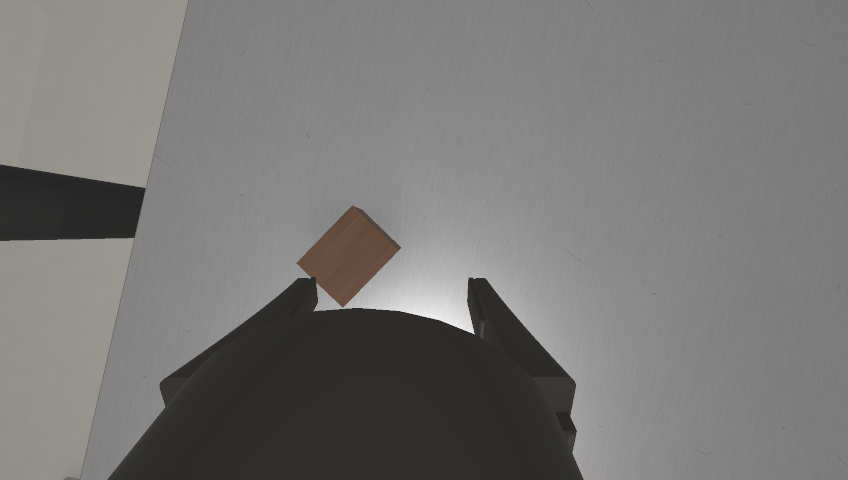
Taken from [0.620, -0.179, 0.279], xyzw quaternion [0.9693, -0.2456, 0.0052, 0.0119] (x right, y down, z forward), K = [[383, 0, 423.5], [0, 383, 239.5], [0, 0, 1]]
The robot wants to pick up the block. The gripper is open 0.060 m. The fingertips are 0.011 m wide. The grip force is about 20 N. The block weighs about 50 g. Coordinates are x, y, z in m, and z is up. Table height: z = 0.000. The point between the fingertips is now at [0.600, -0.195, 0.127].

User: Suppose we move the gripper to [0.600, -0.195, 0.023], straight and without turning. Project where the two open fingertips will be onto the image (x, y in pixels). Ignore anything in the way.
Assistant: [357, 266] and [447, 266]

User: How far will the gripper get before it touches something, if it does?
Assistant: About 0.084 m

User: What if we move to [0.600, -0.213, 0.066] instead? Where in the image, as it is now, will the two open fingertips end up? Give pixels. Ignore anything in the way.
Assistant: [361, 301] and [468, 301]

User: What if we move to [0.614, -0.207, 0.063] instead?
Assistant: [379, 280] and [484, 280]

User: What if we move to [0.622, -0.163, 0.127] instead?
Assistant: [326, 192] and [477, 193]

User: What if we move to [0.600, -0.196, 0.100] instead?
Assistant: [333, 282] and [461, 282]
